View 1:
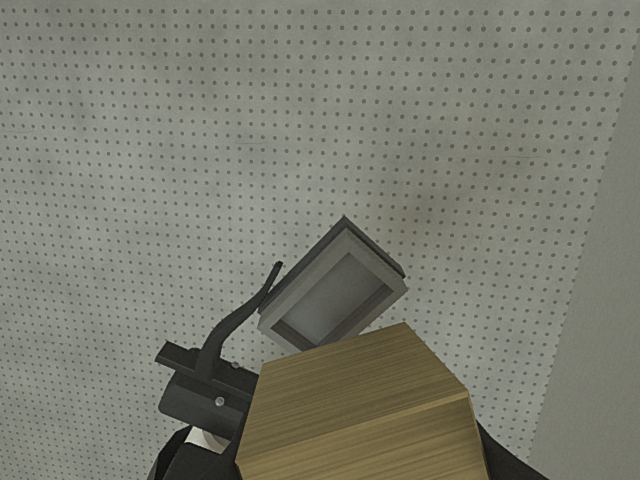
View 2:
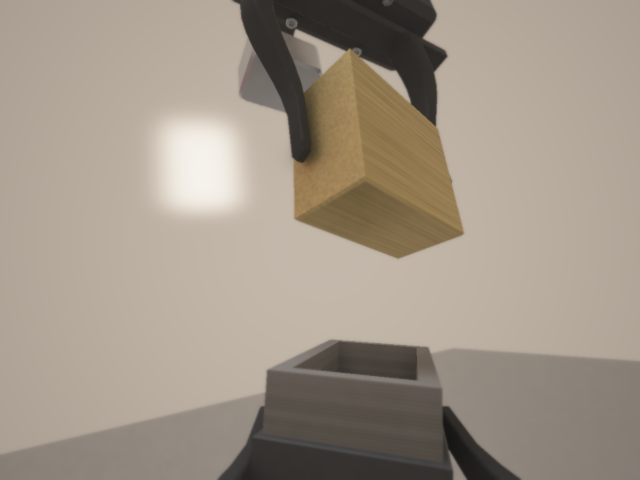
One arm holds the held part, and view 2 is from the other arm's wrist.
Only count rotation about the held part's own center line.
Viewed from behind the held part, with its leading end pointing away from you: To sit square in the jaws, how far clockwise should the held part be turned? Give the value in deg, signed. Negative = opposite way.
15.2

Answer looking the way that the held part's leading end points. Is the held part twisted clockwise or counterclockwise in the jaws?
counterclockwise

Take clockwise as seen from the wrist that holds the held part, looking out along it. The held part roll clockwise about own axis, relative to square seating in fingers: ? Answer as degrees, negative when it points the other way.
-15.2
